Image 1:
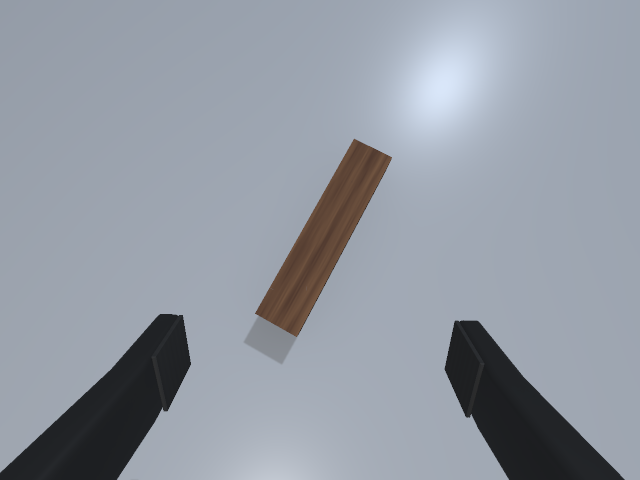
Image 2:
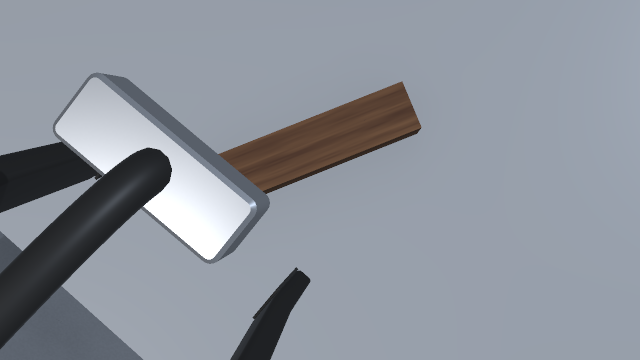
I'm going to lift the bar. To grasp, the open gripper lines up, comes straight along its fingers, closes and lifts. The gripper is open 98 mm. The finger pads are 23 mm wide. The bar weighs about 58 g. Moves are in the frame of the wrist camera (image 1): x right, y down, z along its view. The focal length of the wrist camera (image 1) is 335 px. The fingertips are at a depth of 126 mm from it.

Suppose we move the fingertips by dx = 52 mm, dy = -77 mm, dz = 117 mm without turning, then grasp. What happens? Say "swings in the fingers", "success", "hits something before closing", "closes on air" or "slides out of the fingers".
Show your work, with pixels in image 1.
Open fingertips: (323, 184) and (458, 187)
Their height above the table: 12 mm
Way in: a finger hits the bar at (314, 208).
Answer: hits something before closing

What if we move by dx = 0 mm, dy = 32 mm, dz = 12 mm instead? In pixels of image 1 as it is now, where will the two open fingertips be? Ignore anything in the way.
(198, 409) and (438, 414)

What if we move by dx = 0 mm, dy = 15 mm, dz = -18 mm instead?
(165, 402) and (471, 409)

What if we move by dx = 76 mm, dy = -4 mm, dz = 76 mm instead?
(363, 295) and (526, 298)

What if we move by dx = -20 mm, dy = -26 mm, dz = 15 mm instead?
(154, 267) and (388, 272)
